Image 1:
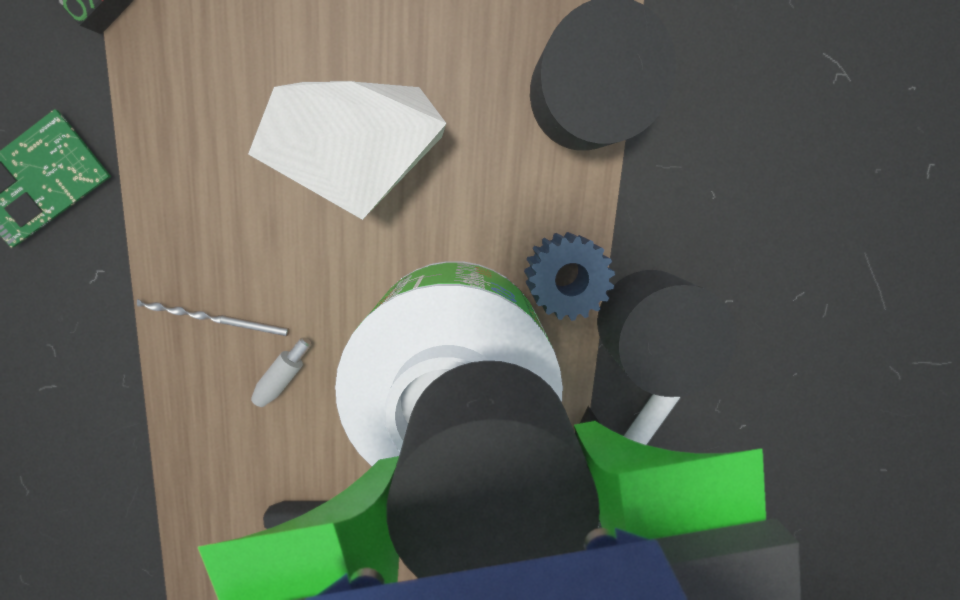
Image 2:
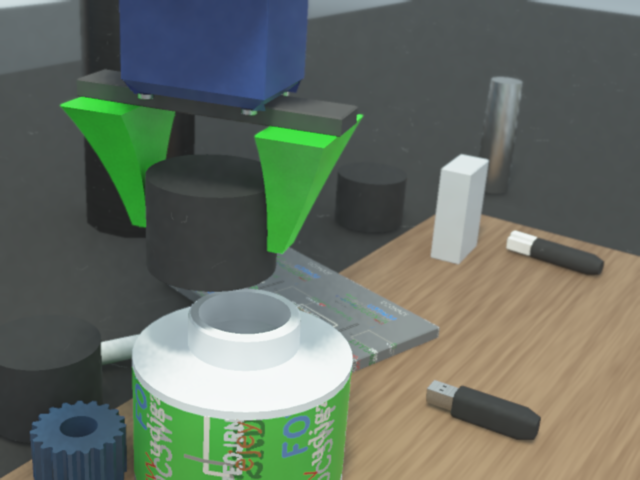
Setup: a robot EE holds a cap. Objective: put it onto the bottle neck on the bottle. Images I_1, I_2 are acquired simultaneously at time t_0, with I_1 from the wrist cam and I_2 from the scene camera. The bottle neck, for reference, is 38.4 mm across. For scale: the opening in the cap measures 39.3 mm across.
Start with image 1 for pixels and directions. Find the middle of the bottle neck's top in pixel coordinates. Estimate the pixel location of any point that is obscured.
(446,417)
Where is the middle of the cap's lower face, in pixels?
(488,435)
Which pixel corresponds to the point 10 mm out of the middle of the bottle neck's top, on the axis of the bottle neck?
(444,434)
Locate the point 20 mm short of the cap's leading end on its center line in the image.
(491,481)
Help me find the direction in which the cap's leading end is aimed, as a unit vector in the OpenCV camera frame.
[-0.01, -0.24, 0.97]
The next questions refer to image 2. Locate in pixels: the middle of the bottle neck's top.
(245,312)
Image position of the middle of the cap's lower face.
(211,263)
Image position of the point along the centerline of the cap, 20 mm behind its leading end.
(212,208)
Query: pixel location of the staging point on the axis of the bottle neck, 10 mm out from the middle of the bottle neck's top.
(246,285)
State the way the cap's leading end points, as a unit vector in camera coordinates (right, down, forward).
[-0.07, 0.92, 0.38]
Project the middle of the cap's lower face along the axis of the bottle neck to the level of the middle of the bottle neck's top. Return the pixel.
(210,305)
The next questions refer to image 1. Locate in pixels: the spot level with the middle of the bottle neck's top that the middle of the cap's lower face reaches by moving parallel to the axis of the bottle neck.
(487,408)
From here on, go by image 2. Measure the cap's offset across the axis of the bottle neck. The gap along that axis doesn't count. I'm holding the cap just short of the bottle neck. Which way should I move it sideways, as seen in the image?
Right.
